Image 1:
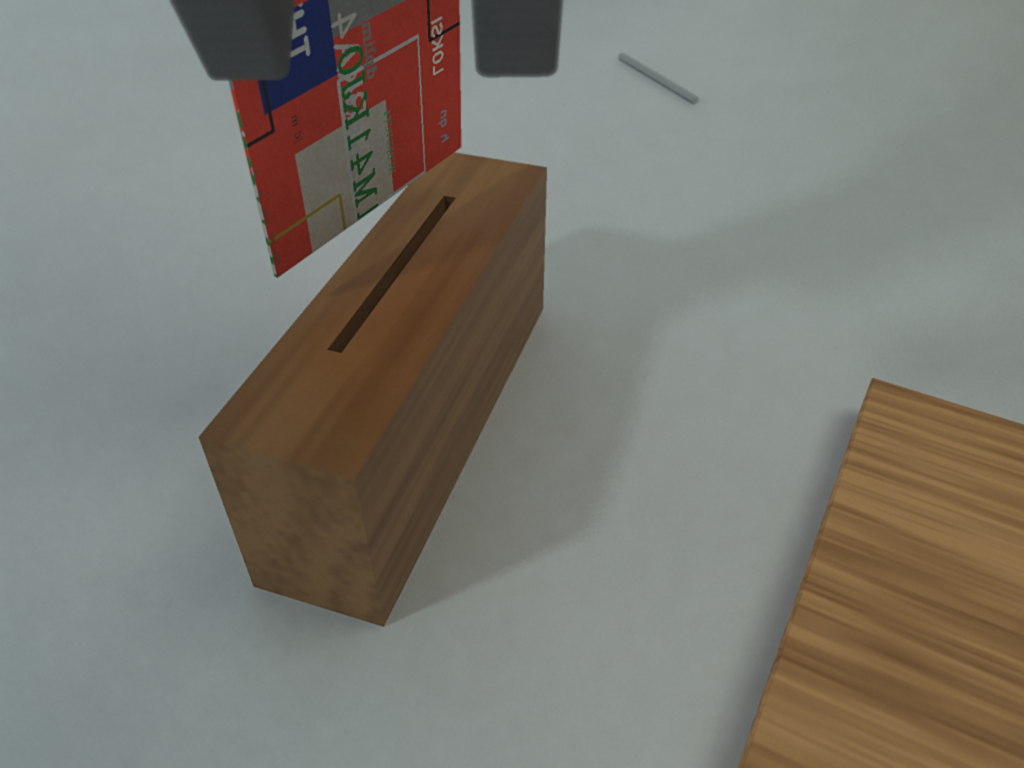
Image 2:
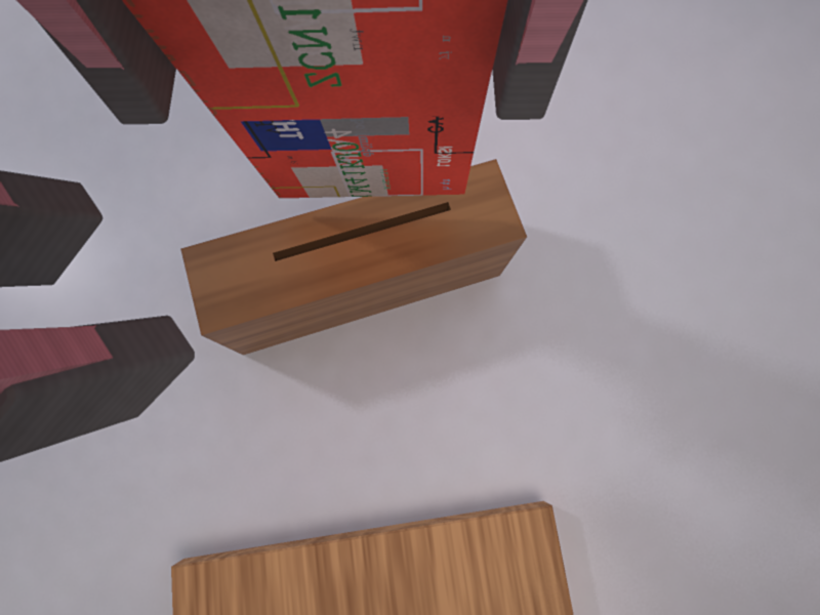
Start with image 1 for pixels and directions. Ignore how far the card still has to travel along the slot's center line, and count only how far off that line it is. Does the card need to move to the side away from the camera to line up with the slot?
No
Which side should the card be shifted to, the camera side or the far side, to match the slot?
The camera side, 7.3 mm.
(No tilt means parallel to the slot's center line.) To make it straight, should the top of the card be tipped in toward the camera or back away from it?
It should be tipped 6 degrees back away from the camera.
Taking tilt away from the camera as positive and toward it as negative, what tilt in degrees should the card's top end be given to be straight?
+6°
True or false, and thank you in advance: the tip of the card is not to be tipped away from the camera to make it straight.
True
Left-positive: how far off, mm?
3.1 mm
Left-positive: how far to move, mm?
-3.1 mm
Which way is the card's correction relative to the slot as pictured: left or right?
Right
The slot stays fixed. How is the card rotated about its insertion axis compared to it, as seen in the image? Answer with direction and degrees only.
clockwise 17 degrees
